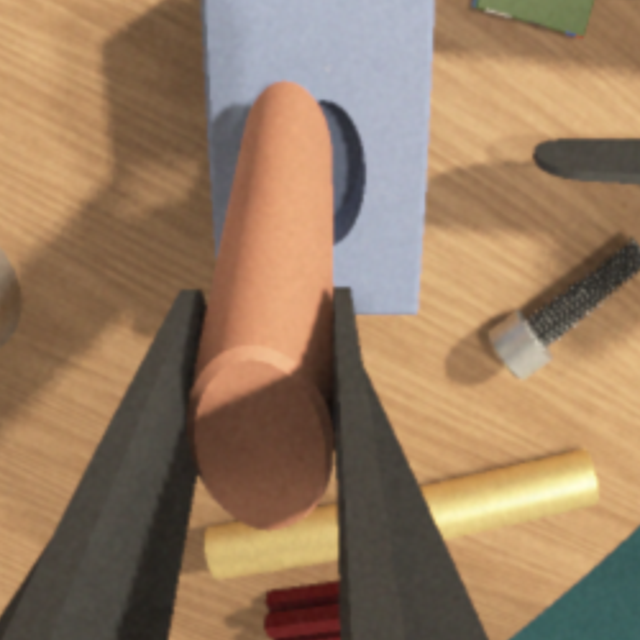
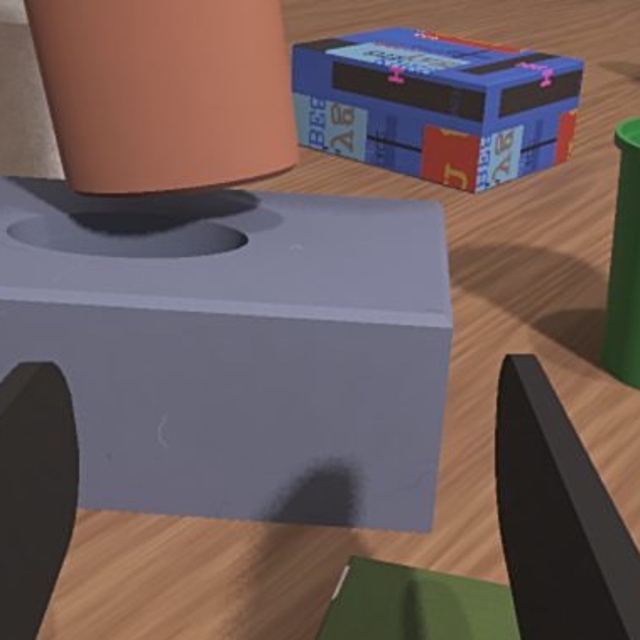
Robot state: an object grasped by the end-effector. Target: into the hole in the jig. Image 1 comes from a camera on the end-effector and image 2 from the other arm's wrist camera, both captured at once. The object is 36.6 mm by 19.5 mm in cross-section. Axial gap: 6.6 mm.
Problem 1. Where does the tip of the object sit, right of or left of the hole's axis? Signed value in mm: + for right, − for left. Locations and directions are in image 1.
-8.4

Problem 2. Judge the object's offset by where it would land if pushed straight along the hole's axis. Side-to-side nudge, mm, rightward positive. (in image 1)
8.4 mm

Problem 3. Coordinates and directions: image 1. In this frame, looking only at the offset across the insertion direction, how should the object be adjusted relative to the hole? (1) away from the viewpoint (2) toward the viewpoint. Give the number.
1

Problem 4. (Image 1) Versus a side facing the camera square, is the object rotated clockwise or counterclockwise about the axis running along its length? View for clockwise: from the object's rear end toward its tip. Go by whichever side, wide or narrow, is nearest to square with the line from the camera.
Counterclockwise

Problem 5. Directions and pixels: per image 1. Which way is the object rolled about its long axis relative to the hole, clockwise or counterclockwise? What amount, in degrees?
Counterclockwise, 0.8°

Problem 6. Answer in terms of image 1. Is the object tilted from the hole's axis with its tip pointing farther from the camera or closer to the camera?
Closer

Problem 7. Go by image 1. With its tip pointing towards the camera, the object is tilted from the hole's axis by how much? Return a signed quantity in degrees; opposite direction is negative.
8.9
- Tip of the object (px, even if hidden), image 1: (287, 155)
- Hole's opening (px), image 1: (323, 176)
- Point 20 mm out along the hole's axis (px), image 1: (324, 208)
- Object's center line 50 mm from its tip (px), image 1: (275, 291)
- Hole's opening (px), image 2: (127, 234)
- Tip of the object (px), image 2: (184, 178)
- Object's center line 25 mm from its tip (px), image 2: (152, 7)
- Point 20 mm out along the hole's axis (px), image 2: (120, 99)
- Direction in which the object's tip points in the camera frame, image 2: [0.11, 0.87, 0.47]
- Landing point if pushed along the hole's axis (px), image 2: (185, 220)
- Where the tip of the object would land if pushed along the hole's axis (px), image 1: (288, 147)

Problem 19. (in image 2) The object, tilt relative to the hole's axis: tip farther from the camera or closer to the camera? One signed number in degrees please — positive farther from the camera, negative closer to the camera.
-2.4

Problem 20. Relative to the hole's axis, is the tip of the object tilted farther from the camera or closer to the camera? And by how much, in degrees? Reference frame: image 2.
Closer, 2.4°
